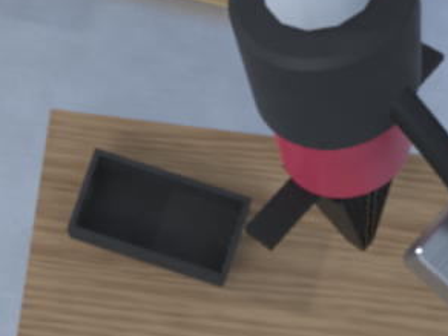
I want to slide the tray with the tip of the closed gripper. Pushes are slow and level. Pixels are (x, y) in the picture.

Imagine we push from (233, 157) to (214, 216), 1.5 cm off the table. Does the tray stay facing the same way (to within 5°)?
No.

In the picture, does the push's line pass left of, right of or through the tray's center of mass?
Right of it

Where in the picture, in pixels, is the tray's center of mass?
(159, 219)

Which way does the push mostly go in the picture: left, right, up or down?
down
